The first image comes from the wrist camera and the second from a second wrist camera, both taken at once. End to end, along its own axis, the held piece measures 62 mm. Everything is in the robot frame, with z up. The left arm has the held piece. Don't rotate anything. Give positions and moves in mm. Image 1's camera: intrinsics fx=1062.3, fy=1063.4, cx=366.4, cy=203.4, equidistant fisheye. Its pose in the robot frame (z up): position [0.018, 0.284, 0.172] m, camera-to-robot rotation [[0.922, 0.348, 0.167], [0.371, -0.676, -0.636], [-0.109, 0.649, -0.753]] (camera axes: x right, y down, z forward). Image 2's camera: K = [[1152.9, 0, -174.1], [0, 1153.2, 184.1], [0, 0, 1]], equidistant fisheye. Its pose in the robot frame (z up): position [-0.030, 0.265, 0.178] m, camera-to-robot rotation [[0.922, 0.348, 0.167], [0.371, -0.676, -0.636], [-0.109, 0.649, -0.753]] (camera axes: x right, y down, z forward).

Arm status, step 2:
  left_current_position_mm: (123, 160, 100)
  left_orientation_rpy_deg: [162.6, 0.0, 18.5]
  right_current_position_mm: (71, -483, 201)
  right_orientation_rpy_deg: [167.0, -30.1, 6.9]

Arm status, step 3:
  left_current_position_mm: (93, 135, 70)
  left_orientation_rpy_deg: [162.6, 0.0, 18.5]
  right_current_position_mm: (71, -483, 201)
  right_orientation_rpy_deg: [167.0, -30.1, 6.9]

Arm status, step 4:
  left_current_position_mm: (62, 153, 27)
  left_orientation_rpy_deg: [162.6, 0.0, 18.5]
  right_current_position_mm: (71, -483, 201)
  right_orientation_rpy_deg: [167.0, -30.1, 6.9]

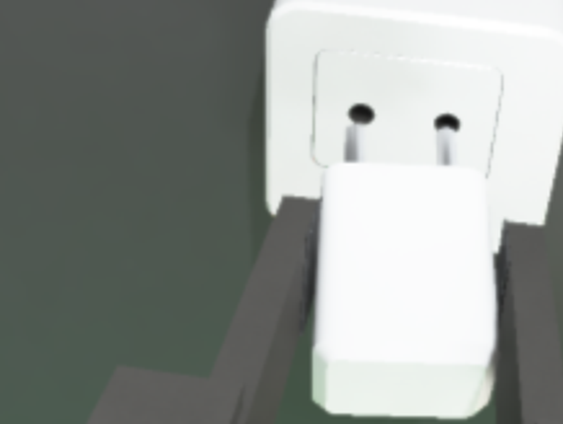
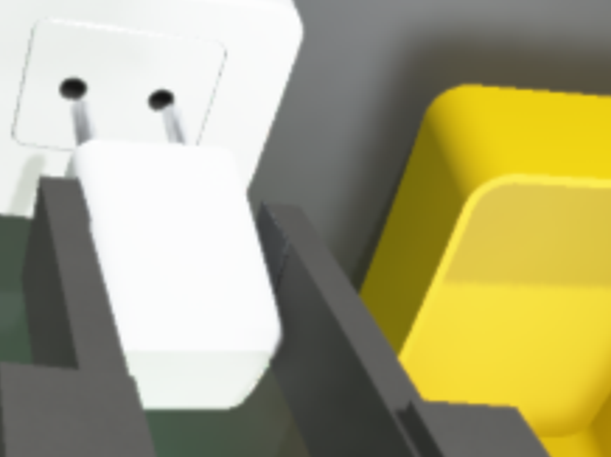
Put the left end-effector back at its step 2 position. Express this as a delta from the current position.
(61, 7, 73)
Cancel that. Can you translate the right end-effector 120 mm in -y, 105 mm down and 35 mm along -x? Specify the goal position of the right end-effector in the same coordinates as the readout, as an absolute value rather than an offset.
(36, -603, 96)
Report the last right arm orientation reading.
[167.0, -30.1, 6.9]
